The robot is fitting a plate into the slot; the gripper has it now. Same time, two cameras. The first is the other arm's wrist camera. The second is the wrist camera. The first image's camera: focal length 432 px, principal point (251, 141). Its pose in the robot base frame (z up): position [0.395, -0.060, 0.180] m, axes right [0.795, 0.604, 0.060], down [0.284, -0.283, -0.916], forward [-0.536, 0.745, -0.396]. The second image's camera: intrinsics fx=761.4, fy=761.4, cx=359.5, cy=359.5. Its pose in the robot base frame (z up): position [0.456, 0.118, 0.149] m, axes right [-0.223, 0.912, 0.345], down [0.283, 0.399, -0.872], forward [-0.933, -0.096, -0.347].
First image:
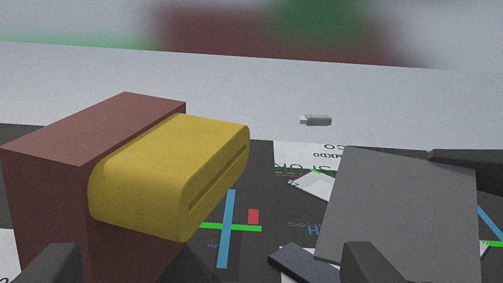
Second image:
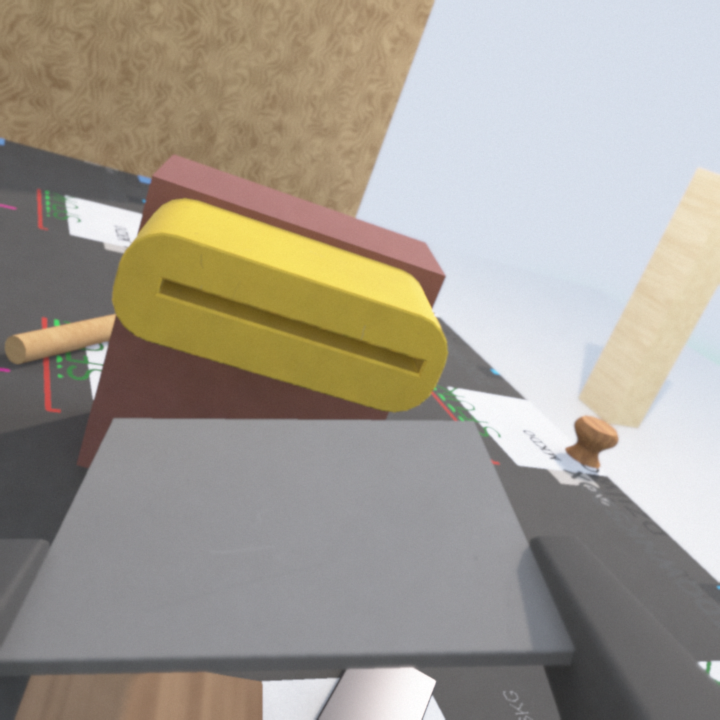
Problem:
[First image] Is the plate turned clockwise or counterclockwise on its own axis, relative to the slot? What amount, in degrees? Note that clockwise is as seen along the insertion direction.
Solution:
counterclockwise, 17.7 degrees
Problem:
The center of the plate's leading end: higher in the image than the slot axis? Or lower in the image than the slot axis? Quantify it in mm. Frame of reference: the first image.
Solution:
higher, 0.5 mm
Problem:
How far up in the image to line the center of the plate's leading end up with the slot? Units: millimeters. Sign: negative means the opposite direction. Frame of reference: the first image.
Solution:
-0.5
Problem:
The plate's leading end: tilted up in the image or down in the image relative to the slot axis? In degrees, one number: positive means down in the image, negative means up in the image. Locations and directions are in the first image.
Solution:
-0.2
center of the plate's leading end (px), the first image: (330, 195)
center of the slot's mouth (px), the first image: (222, 172)
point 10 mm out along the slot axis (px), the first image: (241, 177)
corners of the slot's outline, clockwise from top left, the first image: (246, 142), (246, 149), (189, 213), (189, 204)
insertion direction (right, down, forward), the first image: [-0.94, -0.18, 0.27]
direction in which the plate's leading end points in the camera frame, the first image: [-0.94, -0.18, 0.28]
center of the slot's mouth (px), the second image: (295, 329)
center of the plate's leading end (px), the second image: (297, 425)
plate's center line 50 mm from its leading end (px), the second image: (294, 603)
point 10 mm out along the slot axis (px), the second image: (295, 343)
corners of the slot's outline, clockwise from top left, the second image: (161, 279), (424, 361), (418, 374), (157, 293)
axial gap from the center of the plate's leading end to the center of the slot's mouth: 52.2 mm
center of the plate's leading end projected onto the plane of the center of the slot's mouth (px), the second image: (297, 328)
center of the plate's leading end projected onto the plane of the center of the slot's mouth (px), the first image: (222, 171)
